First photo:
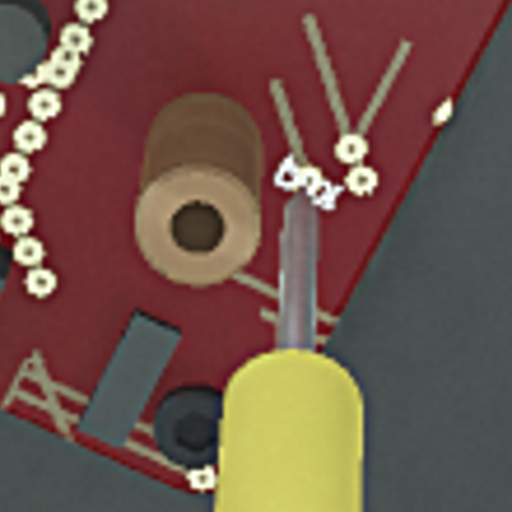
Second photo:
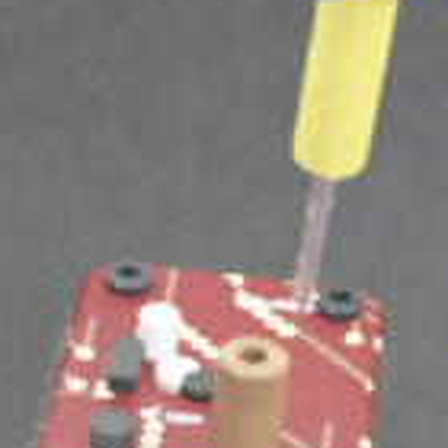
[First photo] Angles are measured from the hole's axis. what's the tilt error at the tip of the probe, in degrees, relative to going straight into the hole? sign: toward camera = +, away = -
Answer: +12°

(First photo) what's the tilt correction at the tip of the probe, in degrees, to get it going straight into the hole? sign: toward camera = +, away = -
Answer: -12°

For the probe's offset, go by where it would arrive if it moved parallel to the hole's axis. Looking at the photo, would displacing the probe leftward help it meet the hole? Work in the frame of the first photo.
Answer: Yes

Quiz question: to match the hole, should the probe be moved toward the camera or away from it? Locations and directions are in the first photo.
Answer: Away from it
